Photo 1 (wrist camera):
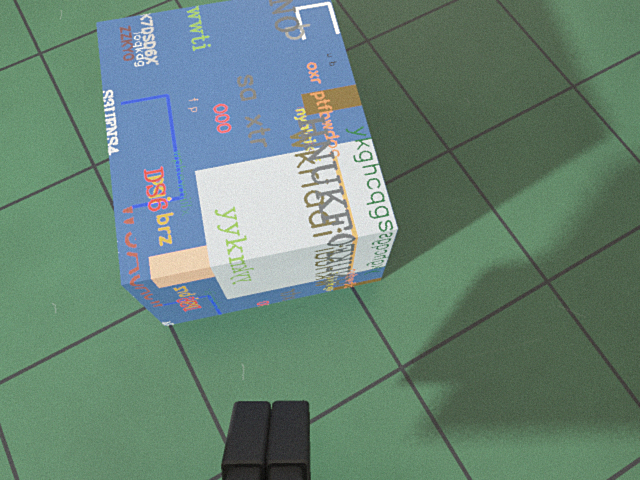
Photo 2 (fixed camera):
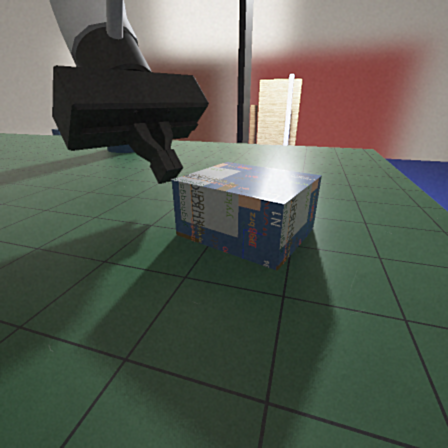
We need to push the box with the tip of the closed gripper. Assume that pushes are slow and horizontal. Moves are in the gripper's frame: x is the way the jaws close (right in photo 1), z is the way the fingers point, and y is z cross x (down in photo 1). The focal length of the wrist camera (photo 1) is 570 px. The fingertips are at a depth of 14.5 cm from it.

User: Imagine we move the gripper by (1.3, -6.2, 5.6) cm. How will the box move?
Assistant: It slides, and turns counterclockwise by about 20° (seen from above).

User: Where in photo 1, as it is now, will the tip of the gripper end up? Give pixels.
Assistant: (318, 153)

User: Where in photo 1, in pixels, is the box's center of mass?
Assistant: (244, 157)

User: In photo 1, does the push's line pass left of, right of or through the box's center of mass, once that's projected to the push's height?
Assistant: Right of it
